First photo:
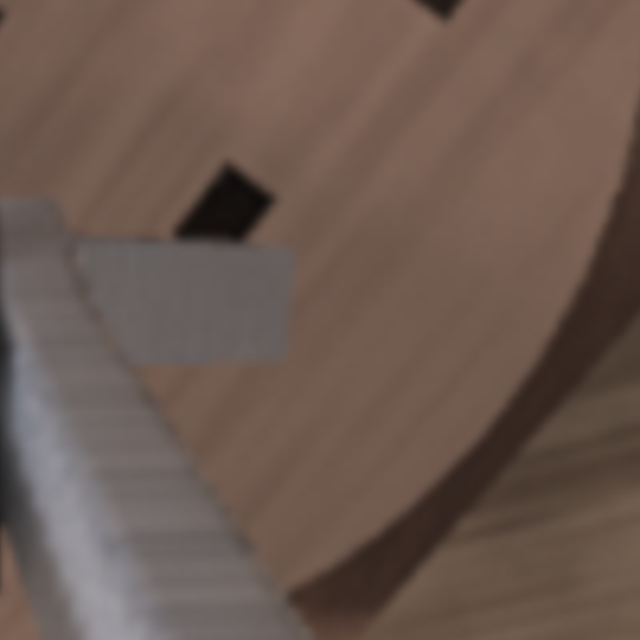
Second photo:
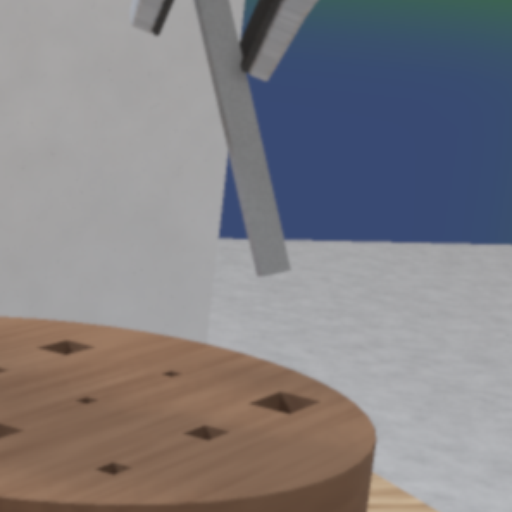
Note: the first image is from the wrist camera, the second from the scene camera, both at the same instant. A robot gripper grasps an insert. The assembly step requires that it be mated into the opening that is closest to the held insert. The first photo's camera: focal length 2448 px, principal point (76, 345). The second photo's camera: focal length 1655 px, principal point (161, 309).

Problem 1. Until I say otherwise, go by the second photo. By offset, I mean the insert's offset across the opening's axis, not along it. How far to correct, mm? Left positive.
11.2 mm

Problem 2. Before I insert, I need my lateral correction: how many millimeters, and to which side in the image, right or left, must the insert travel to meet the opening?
11.2 mm, left

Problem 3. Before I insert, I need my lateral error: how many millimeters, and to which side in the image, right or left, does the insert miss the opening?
11.2 mm, right

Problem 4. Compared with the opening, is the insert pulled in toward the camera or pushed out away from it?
Pushed out

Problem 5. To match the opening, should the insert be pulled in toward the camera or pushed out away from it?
Pulled in

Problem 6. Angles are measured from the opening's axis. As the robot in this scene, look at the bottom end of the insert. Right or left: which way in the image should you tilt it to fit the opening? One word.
left

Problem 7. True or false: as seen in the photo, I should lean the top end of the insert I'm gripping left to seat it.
False

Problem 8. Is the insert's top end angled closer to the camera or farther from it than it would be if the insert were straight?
It's angled farther from the camera.

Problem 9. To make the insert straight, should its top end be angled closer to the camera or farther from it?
It should be angled closer to the camera.
